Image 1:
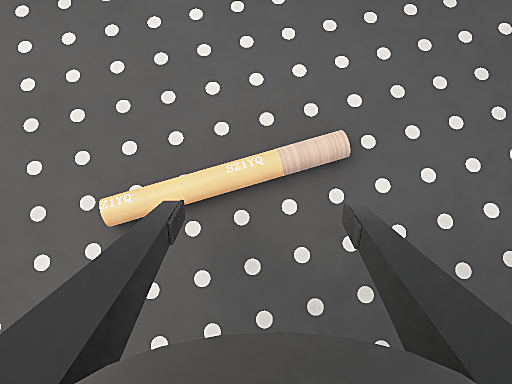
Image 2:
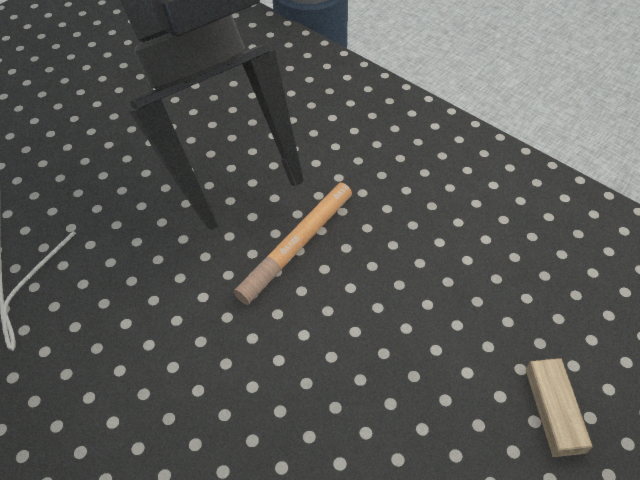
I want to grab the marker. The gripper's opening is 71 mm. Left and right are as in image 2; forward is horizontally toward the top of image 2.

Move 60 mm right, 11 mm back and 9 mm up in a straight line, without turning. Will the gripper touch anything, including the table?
No.
